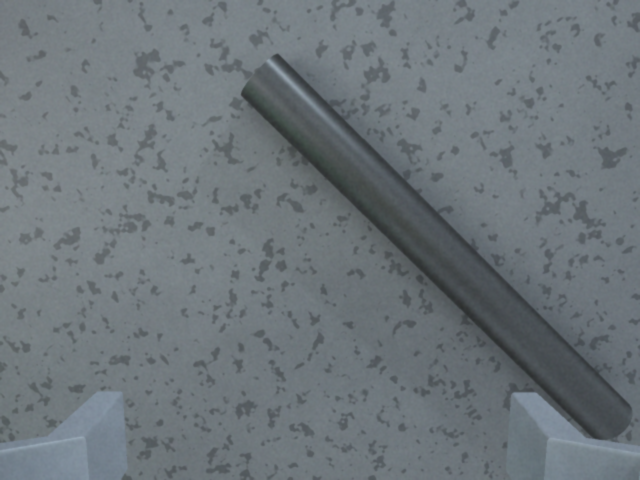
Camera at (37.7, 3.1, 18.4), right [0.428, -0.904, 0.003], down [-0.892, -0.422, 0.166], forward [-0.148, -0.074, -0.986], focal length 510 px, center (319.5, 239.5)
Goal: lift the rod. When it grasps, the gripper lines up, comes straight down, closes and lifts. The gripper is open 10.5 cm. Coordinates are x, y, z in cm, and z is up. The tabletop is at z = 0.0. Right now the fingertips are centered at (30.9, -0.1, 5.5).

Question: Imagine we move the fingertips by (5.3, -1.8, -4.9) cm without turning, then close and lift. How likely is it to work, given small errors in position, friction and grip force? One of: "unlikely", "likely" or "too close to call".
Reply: likely
